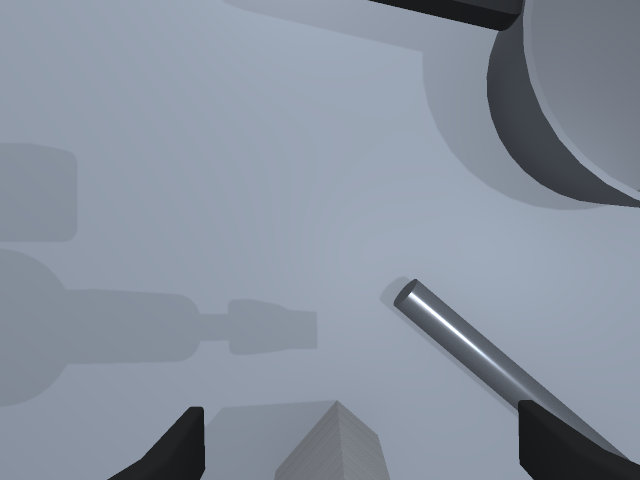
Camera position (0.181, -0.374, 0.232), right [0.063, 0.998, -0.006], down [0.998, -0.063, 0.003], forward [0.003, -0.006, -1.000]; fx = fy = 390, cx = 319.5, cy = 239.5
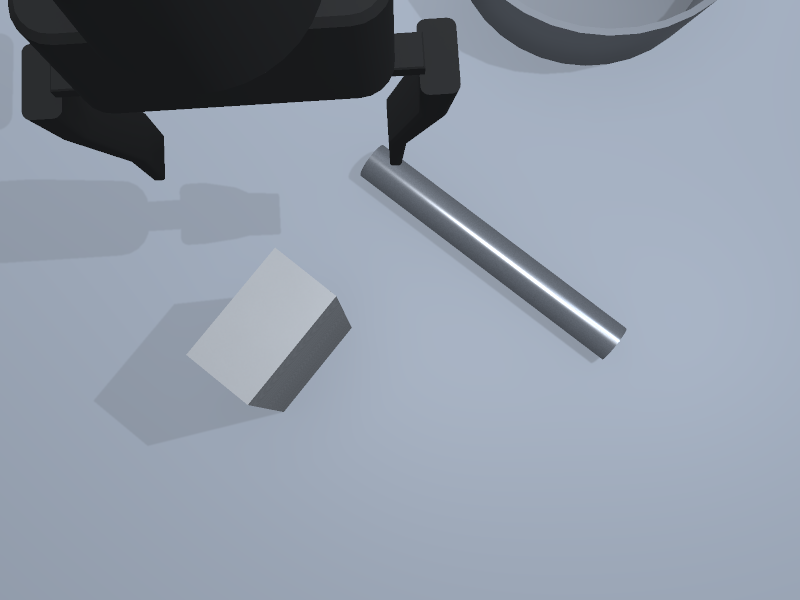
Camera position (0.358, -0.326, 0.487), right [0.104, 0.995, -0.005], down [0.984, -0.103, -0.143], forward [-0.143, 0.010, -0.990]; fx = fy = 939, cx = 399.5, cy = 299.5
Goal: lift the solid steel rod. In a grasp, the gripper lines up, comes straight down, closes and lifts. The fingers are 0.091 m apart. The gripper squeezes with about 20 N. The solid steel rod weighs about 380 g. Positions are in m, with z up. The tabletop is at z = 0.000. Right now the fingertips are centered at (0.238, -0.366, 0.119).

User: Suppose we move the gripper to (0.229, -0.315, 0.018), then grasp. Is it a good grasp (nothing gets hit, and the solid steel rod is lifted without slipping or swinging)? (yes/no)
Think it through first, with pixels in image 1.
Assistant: Open fingertips: (352, 321) and (518, 318)
Their height above the table: 0.018 m
Way in: clear.
The fingers overlap it by 0.002 m from their tips.
They meet a corner or a slope.
That's too steep for friction to hold.
Answer: no

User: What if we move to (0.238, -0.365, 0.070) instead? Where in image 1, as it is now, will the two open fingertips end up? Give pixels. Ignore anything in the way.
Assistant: (241, 378) and (460, 374)

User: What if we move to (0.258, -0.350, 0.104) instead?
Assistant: (269, 471) and (547, 466)

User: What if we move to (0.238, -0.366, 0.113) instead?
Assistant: (210, 429) and (508, 423)
